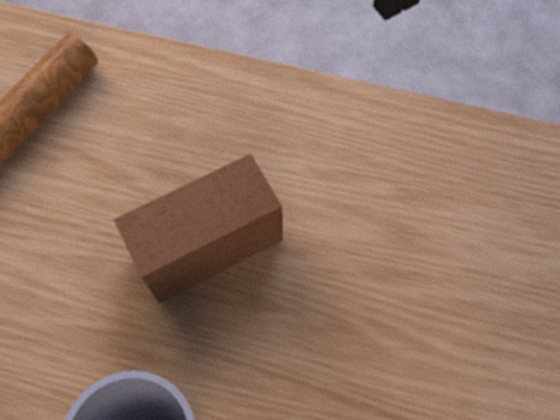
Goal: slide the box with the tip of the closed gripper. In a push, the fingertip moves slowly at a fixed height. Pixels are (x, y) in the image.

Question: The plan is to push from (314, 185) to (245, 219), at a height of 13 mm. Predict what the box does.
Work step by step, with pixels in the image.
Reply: In the image, it goes mostly left.
The center of mass is at (203, 230). Projected to the push's height, it's at (206, 239).
The push's line passes through the center of mass.
Pushing left, through the center of mass, slides it with almost no turn.
Answer: It slides along with almost no turn.
